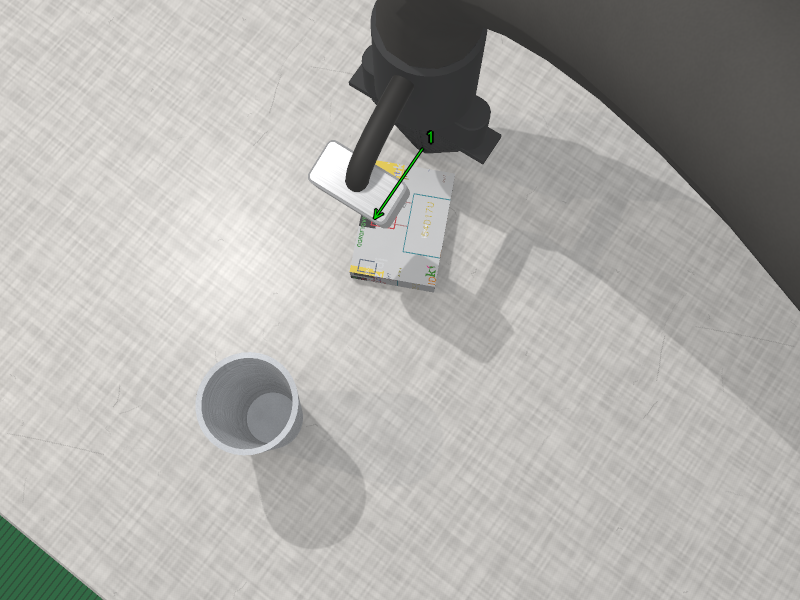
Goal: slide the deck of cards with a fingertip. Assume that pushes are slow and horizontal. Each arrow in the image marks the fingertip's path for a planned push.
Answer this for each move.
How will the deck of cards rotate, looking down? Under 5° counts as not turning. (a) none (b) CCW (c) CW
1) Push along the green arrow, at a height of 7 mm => b
